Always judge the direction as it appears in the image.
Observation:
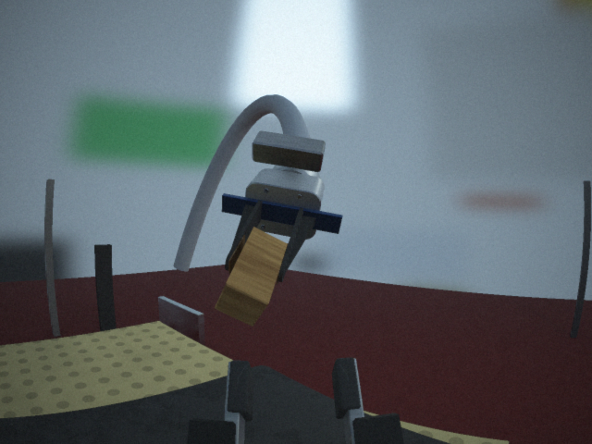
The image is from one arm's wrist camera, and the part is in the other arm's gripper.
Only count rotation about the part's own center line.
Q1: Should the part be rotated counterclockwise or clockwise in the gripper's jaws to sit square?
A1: counterclockwise
